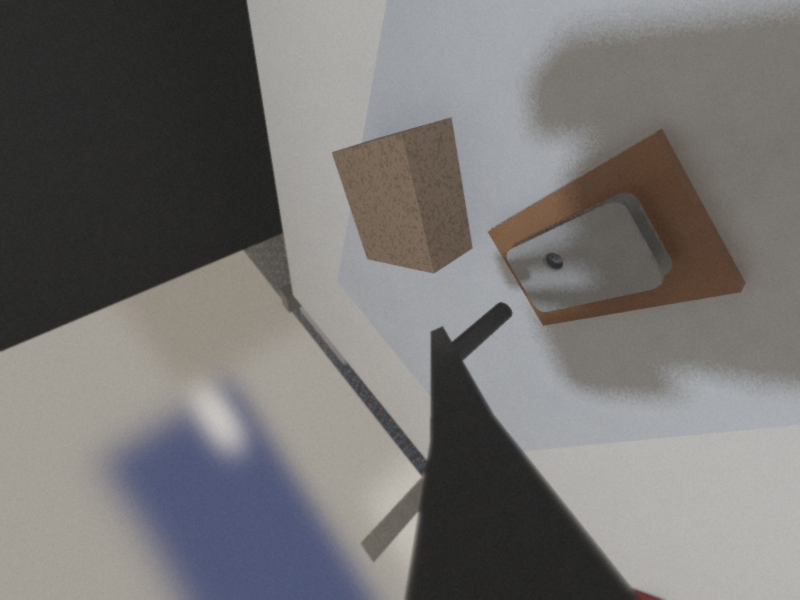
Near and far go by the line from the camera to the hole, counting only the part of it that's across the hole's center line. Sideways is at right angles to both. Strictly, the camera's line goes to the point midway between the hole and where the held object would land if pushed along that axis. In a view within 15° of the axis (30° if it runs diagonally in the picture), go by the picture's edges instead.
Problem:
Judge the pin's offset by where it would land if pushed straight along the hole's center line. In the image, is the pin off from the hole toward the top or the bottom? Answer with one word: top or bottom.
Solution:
bottom
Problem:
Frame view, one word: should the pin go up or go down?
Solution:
up
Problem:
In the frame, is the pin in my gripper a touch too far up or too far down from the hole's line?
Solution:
down
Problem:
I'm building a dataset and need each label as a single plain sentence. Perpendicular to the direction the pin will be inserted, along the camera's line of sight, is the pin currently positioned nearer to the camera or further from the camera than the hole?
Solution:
It is positioned nearer to the camera.
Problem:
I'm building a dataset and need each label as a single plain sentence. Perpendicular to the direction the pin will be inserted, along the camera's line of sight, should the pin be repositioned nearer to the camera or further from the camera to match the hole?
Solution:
It should be repositioned further from the camera.
